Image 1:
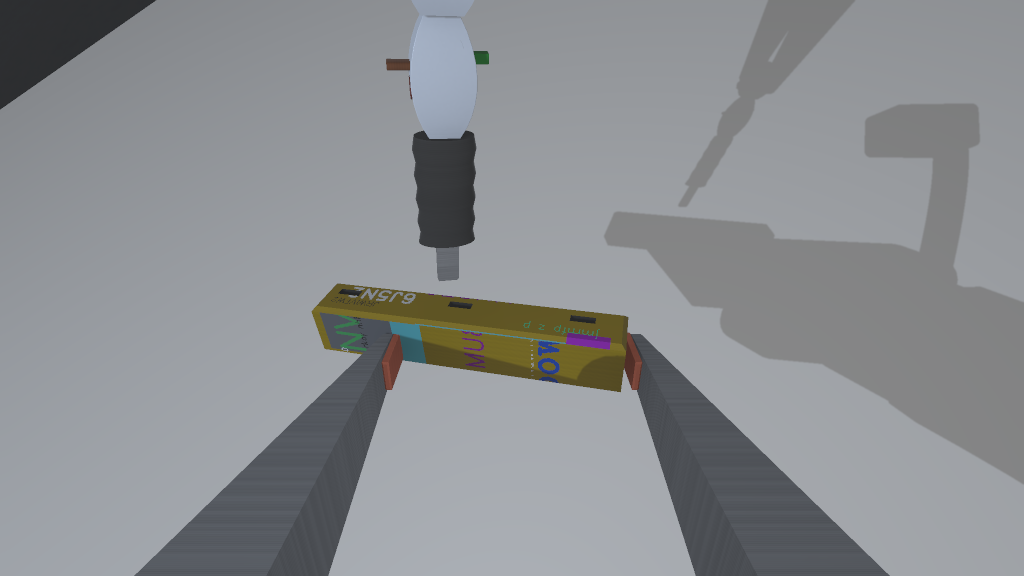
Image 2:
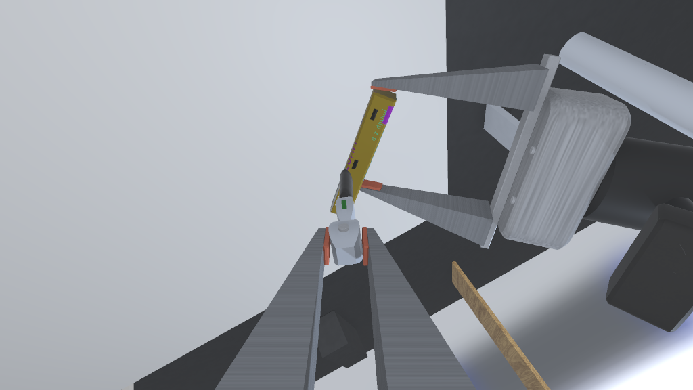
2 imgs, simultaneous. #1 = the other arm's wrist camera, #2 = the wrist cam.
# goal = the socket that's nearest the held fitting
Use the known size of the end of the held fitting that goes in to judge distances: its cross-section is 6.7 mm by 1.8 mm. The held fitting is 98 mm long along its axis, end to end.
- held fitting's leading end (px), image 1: (448, 278)
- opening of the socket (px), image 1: (460, 305)
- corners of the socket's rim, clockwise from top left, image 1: (450, 301), (473, 303), (470, 309), (447, 306)
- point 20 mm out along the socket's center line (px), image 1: (453, 250)
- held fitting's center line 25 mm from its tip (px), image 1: (446, 211)
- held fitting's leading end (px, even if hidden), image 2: (346, 172)
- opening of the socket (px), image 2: (355, 164)
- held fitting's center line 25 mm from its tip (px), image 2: (346, 186)
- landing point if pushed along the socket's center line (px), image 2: (347, 168)
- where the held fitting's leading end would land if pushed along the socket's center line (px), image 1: (450, 295)
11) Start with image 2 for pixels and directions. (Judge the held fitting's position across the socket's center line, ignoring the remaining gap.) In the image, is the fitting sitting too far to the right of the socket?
No
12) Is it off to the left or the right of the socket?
left
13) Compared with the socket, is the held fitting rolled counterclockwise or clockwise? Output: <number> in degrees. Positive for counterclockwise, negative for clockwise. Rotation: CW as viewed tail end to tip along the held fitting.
26
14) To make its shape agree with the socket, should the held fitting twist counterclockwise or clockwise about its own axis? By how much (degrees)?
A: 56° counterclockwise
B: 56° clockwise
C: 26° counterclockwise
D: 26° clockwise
D
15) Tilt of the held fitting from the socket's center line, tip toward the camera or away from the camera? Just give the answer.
away
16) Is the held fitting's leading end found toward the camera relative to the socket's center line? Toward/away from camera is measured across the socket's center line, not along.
no
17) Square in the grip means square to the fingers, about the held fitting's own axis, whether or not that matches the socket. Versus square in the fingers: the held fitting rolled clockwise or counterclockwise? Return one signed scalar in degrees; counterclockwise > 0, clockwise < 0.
7
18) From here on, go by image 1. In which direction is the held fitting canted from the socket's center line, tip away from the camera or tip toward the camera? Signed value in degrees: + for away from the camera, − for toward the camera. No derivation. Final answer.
7
